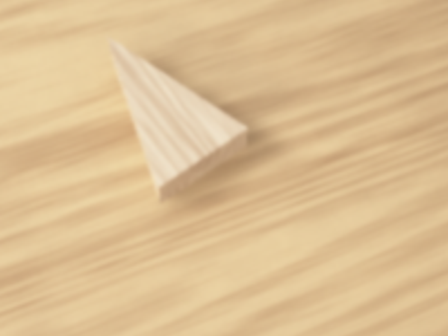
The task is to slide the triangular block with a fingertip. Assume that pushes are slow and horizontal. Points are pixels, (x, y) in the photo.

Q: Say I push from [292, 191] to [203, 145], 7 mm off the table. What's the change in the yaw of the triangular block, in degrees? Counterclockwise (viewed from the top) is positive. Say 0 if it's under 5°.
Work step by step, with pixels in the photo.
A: In the photo, it goes mostly left.
The center of mass is at [170, 124].
The push's line passes through the center of mass.
Pushing left, through the center of mass, slides it with almost no turn.
Answer: 0
